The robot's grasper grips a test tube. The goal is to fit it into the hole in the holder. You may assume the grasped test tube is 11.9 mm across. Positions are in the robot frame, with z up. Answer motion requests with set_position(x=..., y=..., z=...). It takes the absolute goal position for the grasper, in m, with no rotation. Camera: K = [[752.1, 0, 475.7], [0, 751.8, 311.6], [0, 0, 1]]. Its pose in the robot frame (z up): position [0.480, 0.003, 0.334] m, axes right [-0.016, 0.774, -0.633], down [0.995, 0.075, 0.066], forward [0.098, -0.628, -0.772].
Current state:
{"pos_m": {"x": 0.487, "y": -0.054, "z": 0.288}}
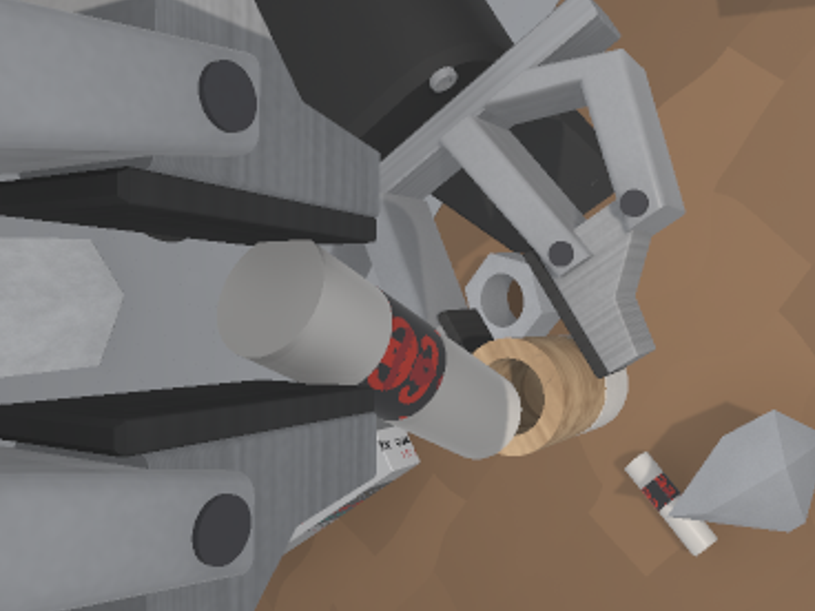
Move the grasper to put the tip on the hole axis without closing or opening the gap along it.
set_position(x=0.487, y=-0.060, z=0.289)
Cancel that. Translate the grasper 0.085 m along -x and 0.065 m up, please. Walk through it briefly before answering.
Now at {"x": 0.487, "y": -0.054, "z": 0.288}
Move by {"x": -0.085, "y": 0.000, "z": 0.065}
x: 0.487 - 0.085 = 0.402
y: -0.054 + 0.000 = -0.054
z: 0.288 + 0.065 = 0.353
Answer: set_position(x=0.402, y=-0.054, z=0.353)
